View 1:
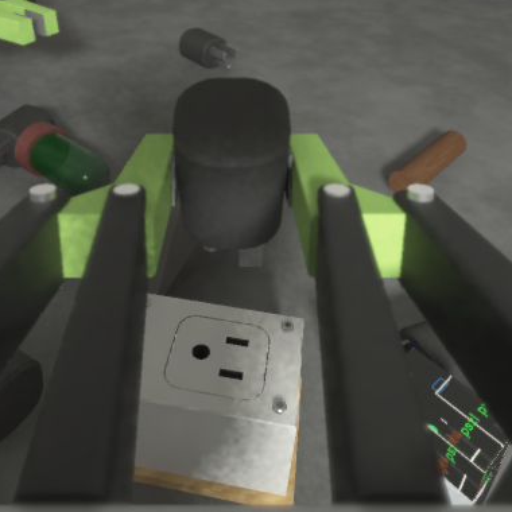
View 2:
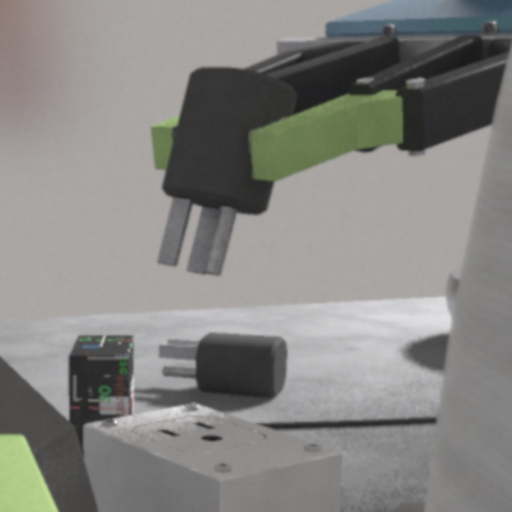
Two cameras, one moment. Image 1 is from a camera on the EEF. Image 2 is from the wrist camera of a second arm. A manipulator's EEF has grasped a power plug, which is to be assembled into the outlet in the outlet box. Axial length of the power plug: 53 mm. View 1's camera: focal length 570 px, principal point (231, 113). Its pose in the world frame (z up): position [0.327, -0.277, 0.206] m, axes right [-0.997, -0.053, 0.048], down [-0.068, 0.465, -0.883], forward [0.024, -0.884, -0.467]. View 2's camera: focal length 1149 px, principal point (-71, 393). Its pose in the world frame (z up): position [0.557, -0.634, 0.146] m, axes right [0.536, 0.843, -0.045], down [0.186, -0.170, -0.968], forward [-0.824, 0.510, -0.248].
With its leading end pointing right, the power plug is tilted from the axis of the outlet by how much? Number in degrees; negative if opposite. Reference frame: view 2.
-13

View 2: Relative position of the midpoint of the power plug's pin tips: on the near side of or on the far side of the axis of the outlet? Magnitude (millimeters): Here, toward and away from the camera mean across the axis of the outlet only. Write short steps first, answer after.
View 2: leading end at (195, 271), outlet at (198, 433)
View 1: leading end at (231, 245), outlet at (218, 354)
Let g be the gap along the axis, d the offset away from view 2's camera, and s the offset to the right in view 2
s ≈ -1.3 mm
In view 2 it looks 44.7 mm out along the axis: 0.96 g + 0.28 d = 44.7
In view 1 it looks 29.0 mm out along the axis: 0.63 g - 0.57 d - 0.53 s = 29.0
Solving: g = 46.2 mm, d = 1.4 mm
Final answer: far side, 1.4 mm

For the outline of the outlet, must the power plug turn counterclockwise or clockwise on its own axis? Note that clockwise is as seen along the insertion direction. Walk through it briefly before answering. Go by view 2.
Across its leading end, its midline runs from (173, 267) to (218, 276)
Matched to the outlet, that would run from (176, 268) to (214, 275)
So it's rolled about 10° counterclockwise
Final answer: clockwise

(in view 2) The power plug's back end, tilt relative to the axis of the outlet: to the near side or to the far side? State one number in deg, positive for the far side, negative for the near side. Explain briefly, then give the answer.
If it were straight, the power plug would be seen about 81° from end-on
It's seen about 92° from end-on
Its back end leans 92 - 81 = 11° to the far side, so its leading end points to the near side
Final answer: 11

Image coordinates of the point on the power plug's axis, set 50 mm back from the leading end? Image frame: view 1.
(231, 124)

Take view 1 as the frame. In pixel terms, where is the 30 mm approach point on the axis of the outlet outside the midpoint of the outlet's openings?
(222, 286)

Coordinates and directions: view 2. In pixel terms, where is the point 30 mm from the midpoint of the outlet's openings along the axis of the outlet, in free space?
(199, 330)

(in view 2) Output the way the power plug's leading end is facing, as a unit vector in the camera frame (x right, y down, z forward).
[-0.22, 0.97, 0.11]

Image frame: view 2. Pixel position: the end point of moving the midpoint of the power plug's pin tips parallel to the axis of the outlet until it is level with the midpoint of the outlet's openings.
(193, 431)

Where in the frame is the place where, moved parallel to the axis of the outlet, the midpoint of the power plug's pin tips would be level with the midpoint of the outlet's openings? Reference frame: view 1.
(224, 355)

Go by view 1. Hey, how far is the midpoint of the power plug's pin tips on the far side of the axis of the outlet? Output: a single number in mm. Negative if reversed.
-0.2
